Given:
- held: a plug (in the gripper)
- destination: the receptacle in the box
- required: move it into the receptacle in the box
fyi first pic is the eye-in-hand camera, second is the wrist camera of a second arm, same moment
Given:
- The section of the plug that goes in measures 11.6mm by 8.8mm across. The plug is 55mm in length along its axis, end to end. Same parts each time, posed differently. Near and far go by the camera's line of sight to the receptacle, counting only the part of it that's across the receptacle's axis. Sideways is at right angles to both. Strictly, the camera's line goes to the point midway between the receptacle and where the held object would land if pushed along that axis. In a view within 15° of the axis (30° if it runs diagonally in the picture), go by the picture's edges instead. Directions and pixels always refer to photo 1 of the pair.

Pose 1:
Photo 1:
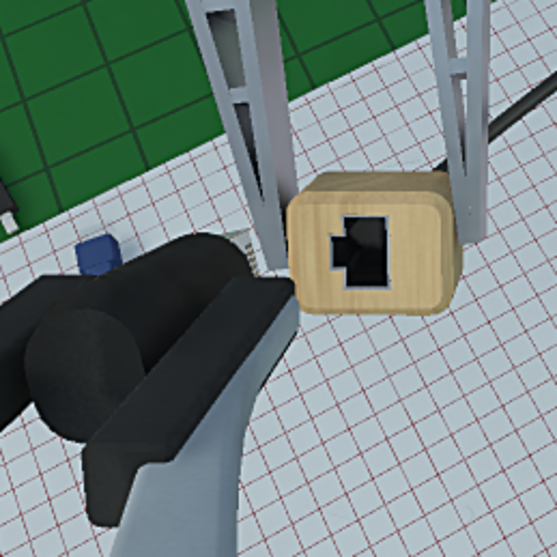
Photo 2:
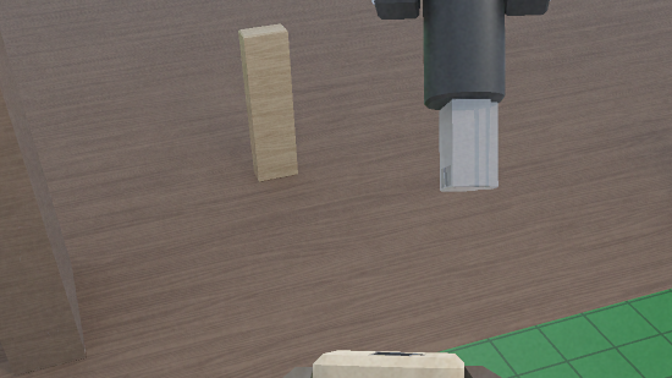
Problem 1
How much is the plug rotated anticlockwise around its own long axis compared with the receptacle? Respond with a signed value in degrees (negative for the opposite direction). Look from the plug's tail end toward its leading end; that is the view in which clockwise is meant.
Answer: 13

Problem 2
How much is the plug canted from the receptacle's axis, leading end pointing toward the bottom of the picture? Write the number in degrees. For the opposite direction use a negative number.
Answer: 6

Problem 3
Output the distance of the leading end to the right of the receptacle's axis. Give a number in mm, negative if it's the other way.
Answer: -13

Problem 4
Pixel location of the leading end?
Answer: (235, 272)

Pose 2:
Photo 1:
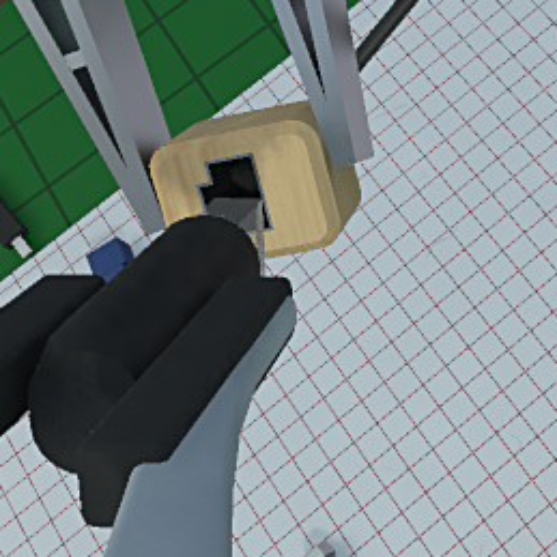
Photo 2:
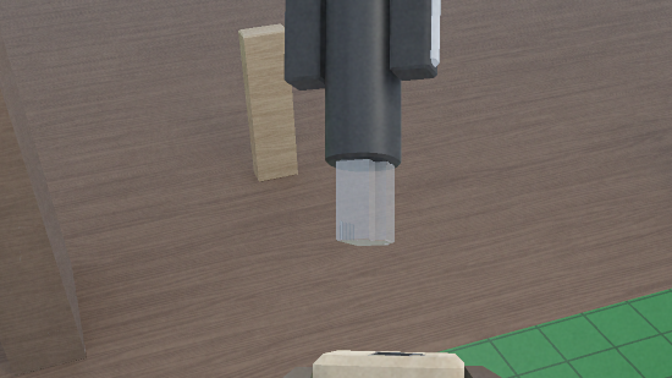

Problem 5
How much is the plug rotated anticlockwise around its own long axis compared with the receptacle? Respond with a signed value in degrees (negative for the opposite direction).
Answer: -13

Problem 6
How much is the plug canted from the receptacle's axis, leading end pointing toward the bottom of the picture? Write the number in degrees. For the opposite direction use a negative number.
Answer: 0

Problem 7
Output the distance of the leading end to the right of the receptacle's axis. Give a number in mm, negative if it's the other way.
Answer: 6

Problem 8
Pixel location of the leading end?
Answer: (240, 237)

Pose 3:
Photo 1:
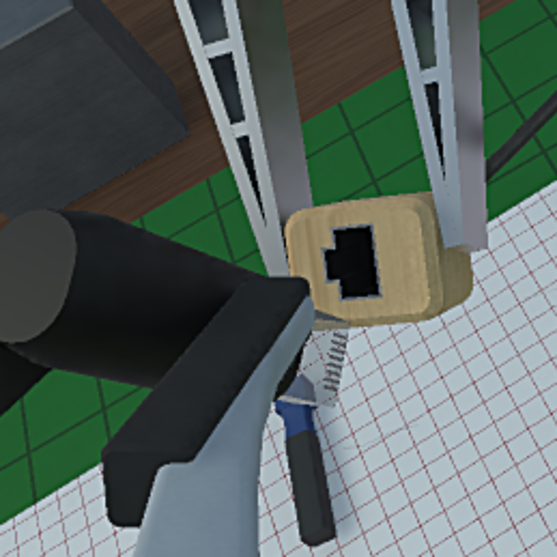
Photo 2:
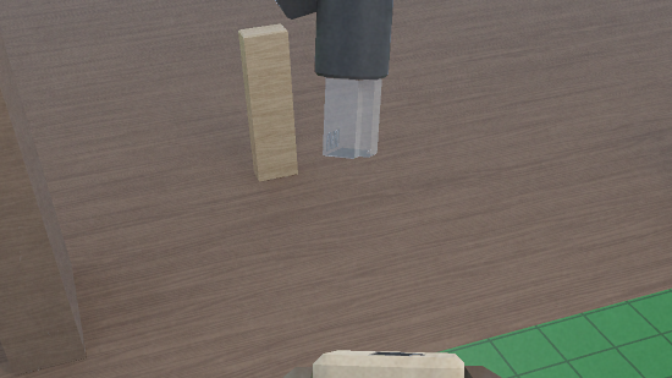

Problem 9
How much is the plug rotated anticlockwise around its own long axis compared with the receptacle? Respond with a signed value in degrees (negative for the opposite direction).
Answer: -9

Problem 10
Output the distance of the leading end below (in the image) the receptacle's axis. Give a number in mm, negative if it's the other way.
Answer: 12

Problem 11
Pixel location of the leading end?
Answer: (322, 362)

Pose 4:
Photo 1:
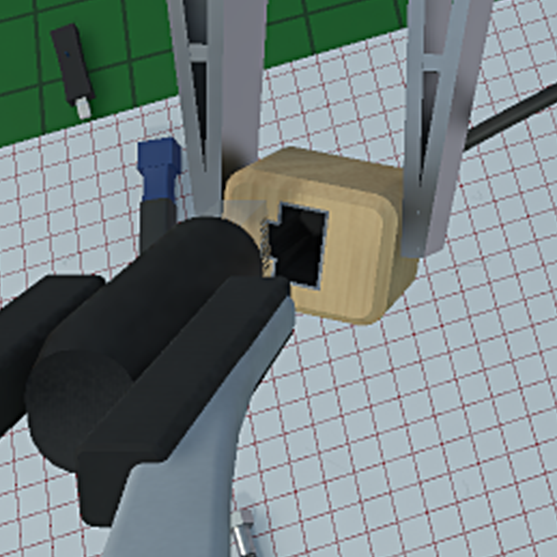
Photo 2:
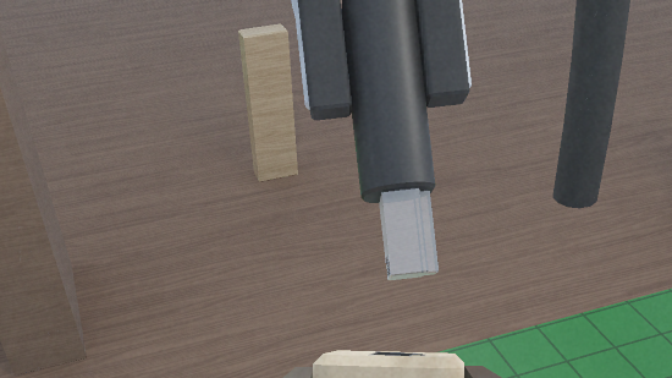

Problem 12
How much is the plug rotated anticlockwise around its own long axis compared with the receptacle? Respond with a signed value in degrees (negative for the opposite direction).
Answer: 9

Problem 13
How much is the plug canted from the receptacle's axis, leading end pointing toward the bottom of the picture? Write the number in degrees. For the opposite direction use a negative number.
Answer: -2

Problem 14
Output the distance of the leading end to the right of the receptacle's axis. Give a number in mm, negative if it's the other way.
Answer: -2

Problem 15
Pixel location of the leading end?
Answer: (246, 239)

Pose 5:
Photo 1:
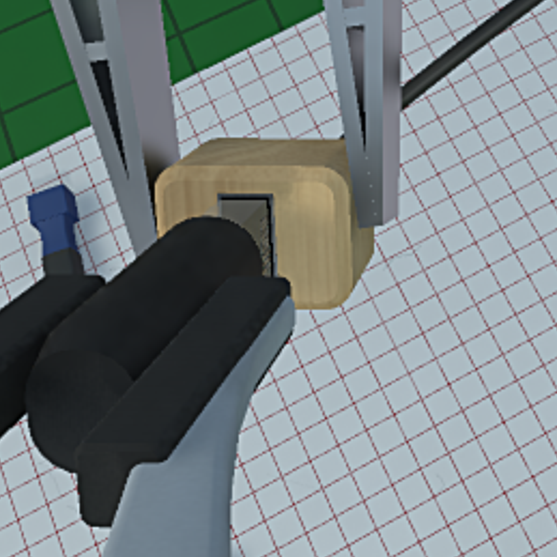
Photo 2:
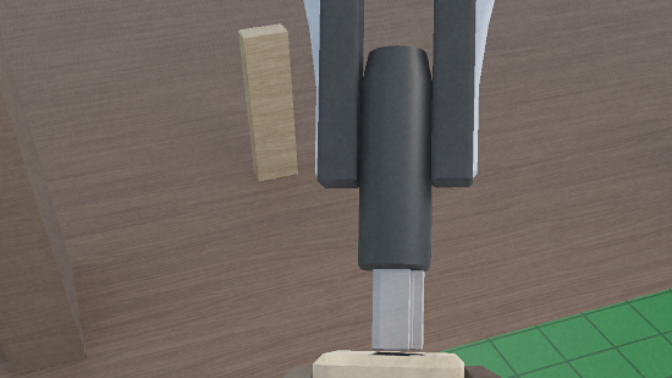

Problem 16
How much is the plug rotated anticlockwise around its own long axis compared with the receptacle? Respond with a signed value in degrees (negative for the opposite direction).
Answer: 0

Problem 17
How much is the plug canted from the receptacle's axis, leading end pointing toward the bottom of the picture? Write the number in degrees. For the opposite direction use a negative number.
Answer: 0

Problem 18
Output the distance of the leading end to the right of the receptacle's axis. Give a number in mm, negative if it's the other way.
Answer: 0

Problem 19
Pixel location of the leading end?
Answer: (246, 239)
